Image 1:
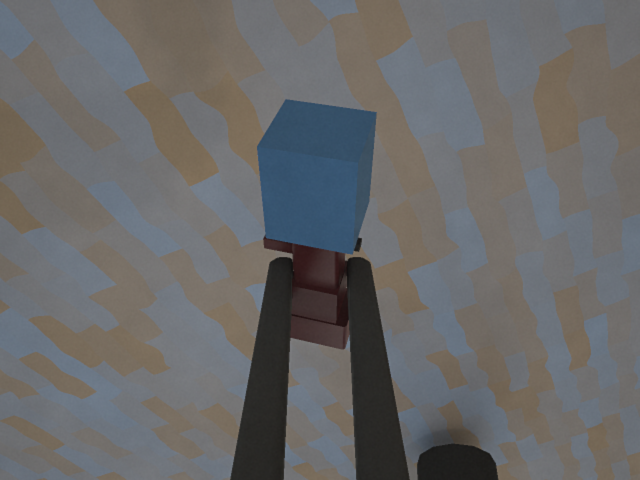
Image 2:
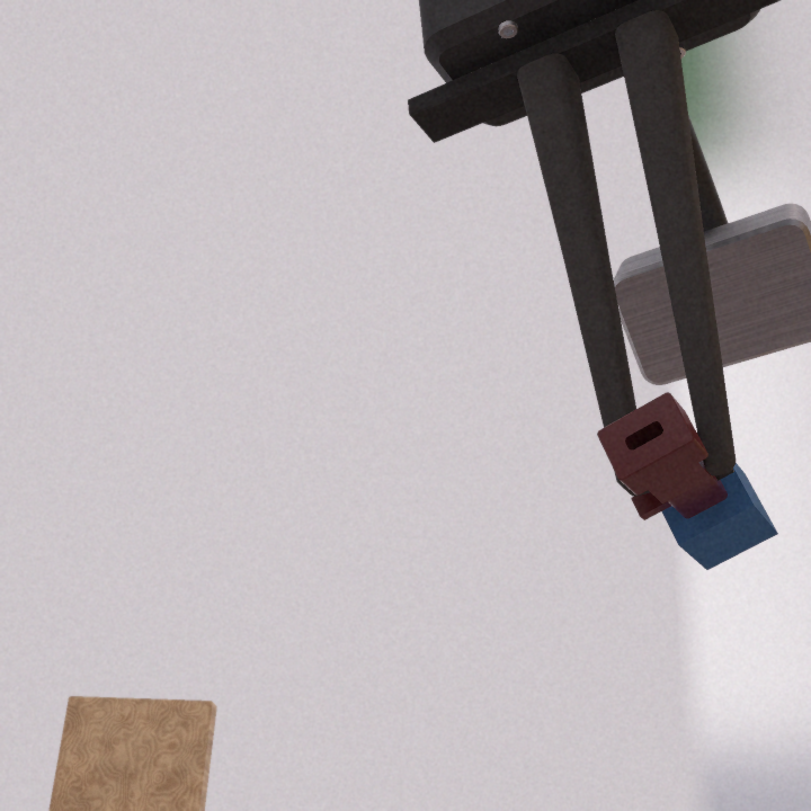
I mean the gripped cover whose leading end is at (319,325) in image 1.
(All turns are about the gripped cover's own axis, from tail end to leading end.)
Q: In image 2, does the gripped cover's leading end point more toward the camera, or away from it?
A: Toward
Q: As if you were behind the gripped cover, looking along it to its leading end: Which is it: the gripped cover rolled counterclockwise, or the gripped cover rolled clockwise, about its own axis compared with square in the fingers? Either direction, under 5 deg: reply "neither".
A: Clockwise
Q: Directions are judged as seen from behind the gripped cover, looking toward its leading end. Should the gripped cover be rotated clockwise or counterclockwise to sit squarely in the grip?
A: Counterclockwise
